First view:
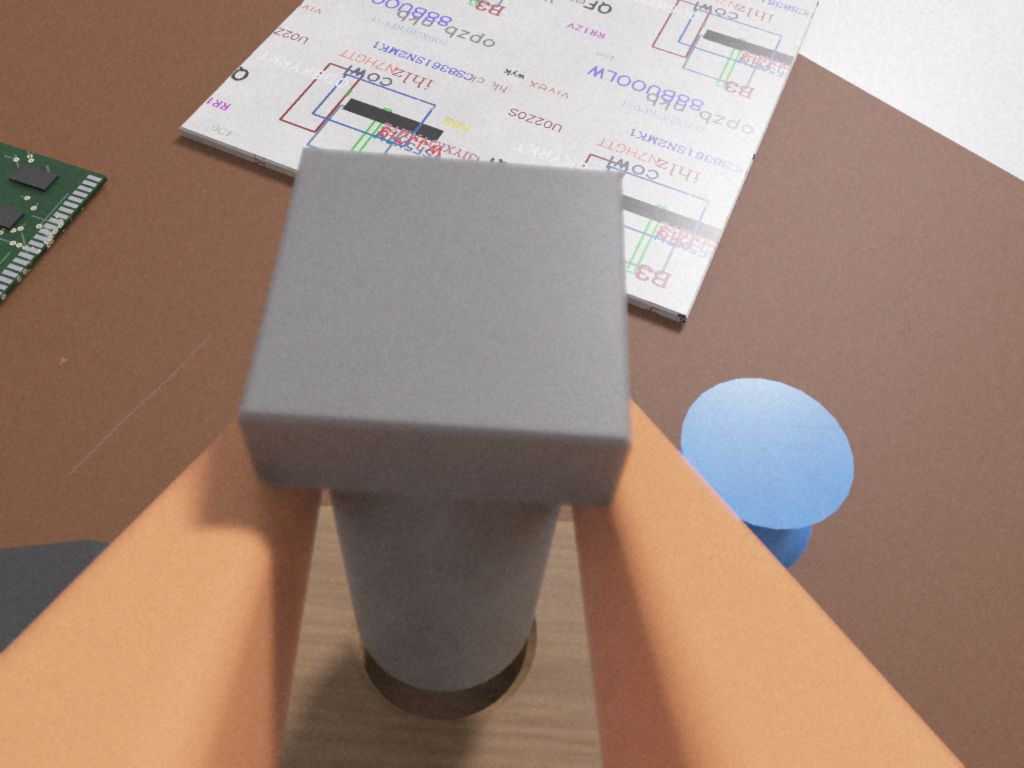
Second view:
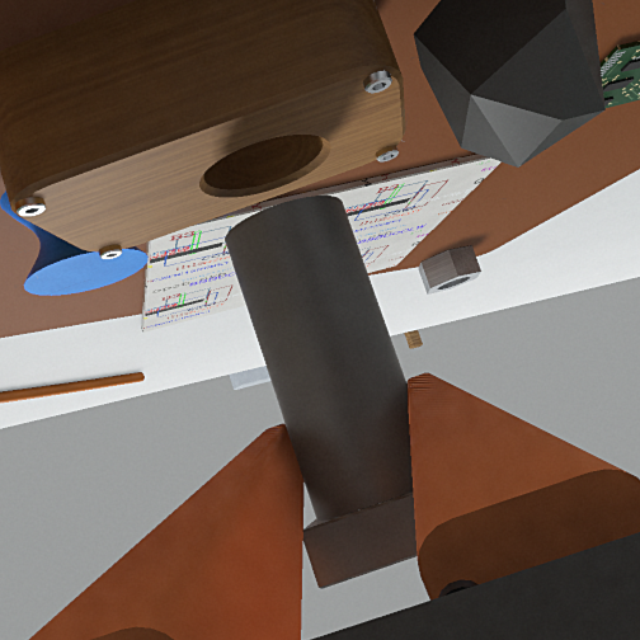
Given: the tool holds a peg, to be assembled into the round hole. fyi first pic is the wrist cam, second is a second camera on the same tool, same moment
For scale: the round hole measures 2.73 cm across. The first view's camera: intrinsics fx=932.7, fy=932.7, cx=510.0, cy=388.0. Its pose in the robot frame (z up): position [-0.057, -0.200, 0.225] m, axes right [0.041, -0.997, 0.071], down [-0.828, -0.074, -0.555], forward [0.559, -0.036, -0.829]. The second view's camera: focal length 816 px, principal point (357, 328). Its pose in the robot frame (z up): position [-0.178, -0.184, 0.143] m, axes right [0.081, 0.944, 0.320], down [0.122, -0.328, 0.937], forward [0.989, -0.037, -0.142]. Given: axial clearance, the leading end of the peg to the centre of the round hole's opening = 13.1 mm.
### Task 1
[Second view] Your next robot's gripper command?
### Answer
It's lined up and straight, so guide it straight in.
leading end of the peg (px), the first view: (445, 600)
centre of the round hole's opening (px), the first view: (444, 630)
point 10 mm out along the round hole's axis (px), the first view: (445, 608)
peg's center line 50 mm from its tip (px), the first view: (448, 425)
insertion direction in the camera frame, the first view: [-0.07, 0.56, 0.83]
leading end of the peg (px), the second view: (284, 222)
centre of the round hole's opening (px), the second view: (266, 167)
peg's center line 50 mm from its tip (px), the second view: (359, 442)
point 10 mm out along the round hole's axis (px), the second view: (279, 209)
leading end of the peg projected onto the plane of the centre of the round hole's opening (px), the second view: (266, 168)
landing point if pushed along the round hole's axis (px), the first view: (444, 630)

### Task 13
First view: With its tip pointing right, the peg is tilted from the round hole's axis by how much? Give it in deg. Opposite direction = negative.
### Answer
+0.4
